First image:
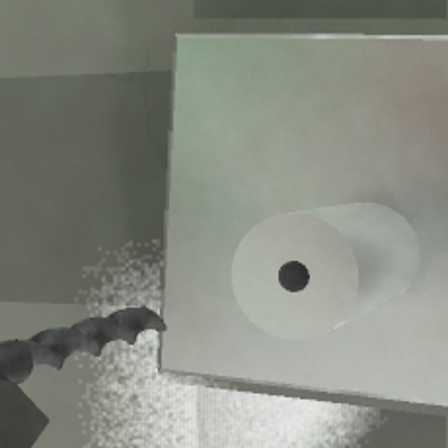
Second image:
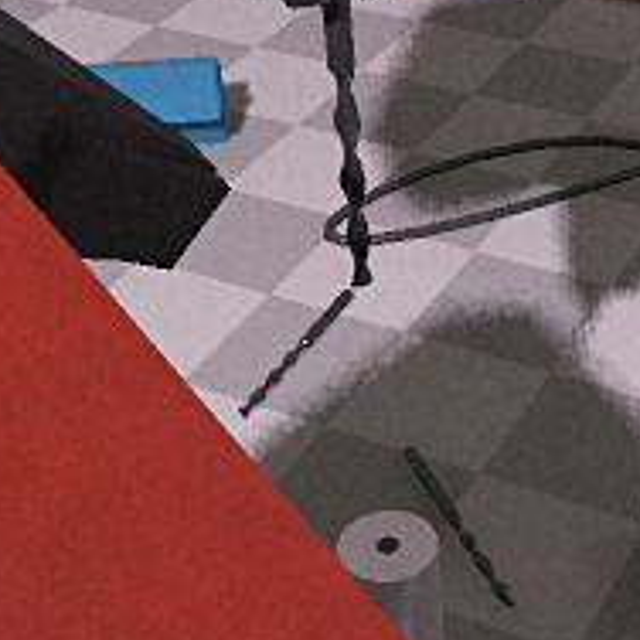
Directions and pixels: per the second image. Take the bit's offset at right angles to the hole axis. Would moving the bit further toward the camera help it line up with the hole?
No
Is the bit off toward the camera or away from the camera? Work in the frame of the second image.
toward the camera
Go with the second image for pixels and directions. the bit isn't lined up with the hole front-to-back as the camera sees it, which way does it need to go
back, away from the camera
